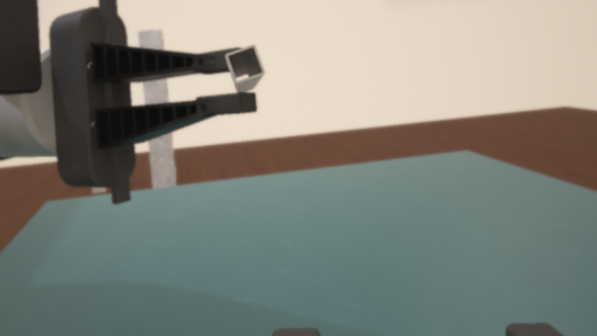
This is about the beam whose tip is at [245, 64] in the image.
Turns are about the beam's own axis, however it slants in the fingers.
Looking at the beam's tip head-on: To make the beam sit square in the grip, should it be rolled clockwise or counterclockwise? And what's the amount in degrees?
Clockwise, 15 degrees
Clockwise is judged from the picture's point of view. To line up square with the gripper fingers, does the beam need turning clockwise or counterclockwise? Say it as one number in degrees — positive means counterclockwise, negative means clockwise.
-15
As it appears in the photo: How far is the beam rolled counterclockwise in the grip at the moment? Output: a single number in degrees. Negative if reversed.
15
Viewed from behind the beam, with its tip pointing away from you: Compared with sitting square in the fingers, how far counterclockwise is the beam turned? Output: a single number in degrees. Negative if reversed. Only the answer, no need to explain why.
-15
